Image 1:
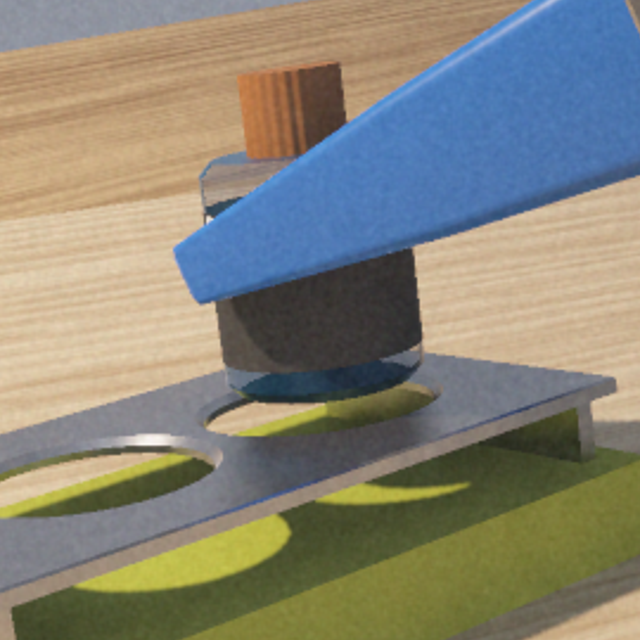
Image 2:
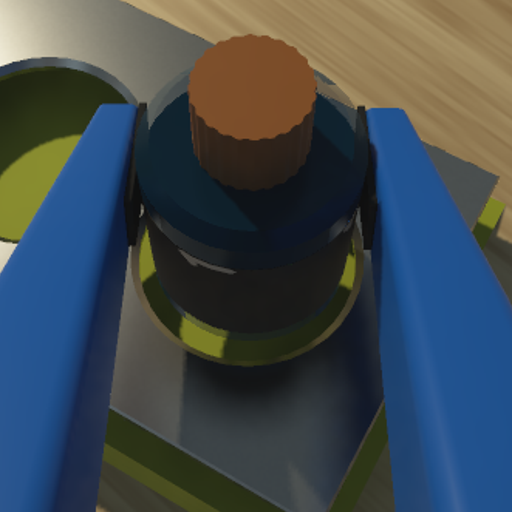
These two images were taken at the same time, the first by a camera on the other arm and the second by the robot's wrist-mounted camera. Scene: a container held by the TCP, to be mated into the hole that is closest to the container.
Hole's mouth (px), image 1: (318, 401)
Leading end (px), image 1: (326, 381)
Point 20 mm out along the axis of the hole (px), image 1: (302, 273)
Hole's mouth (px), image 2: (247, 253)
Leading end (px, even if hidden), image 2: (249, 254)
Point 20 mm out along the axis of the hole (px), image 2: (248, 195)
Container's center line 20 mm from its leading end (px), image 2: (250, 195)
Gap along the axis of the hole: 3.0 mm
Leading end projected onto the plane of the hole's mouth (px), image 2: (249, 262)
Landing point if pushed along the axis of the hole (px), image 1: (328, 400)
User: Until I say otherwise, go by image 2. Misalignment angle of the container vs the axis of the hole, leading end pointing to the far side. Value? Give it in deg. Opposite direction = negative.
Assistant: 0
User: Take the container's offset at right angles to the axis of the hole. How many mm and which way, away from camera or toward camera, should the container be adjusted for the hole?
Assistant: 1.6 mm away from the camera.
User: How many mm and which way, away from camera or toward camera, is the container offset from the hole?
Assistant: 1.6 mm toward the camera.
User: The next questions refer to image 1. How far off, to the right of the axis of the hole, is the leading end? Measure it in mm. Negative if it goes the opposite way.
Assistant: 1.6
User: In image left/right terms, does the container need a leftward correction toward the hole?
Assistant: Yes
